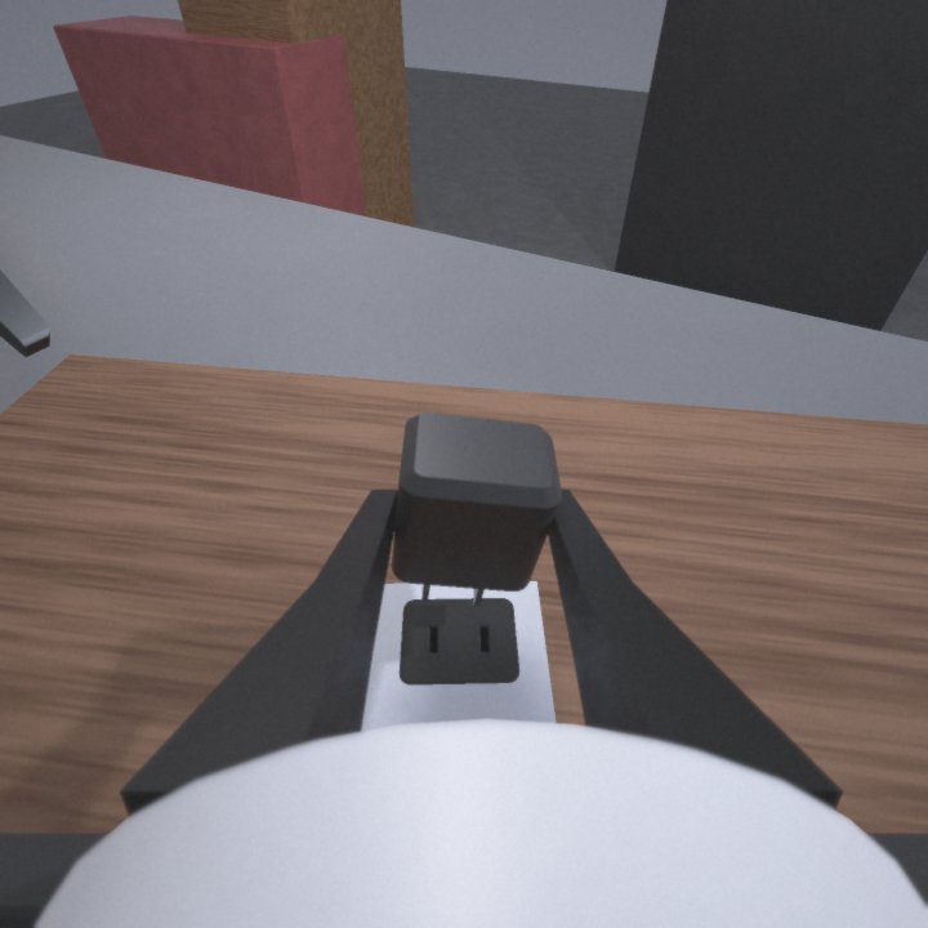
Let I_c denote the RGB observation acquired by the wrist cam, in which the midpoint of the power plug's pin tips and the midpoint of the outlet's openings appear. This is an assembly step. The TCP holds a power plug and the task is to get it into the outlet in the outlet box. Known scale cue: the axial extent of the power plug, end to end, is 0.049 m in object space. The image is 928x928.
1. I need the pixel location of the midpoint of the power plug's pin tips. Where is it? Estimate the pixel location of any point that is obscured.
(450, 593)

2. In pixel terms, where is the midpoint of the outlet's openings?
(459, 638)

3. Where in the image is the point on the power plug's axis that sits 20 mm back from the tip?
(461, 543)

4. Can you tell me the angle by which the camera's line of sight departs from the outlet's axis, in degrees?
29

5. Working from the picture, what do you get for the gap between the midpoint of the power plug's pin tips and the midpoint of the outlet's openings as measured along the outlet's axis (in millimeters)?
9.0

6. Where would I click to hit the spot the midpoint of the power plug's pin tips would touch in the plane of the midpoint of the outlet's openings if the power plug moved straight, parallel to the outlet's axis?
(451, 612)

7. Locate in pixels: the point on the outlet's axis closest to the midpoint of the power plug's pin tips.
(458, 619)

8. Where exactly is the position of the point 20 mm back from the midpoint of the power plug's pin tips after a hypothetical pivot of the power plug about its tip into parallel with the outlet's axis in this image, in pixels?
(449, 542)

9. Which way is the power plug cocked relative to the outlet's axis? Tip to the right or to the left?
left

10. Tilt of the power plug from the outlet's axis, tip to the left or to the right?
left

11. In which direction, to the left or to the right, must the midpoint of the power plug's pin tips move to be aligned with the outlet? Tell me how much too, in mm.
1.8 mm right

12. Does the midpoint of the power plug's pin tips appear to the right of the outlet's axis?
no

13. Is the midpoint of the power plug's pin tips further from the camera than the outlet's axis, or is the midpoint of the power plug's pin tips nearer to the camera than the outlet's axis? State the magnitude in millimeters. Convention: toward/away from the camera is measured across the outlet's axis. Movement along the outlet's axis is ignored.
7.4 mm further

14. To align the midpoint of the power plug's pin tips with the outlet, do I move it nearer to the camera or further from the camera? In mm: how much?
7.4 mm nearer

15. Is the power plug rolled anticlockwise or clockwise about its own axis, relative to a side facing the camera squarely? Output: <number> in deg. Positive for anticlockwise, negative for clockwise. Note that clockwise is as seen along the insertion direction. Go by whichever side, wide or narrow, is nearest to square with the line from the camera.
+10
